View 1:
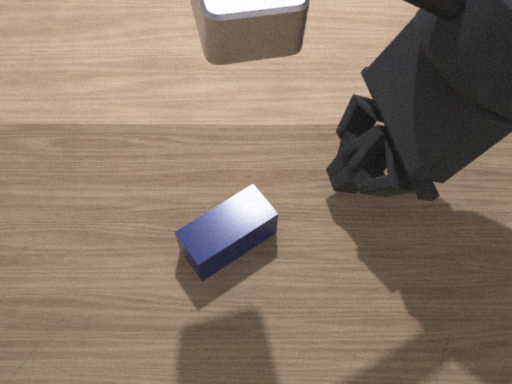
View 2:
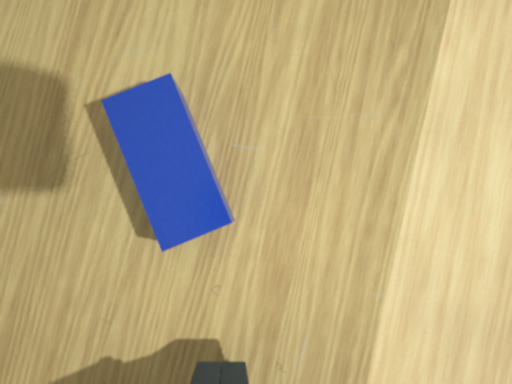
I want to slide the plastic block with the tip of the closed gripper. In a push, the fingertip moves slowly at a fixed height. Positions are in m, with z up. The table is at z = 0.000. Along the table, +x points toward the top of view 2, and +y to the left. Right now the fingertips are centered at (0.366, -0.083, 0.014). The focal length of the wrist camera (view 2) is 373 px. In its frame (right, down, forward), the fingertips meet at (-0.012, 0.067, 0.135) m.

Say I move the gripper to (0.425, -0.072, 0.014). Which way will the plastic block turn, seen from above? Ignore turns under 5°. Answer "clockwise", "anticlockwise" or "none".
none

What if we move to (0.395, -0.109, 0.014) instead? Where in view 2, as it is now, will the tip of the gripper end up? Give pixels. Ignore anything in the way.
(292, 297)
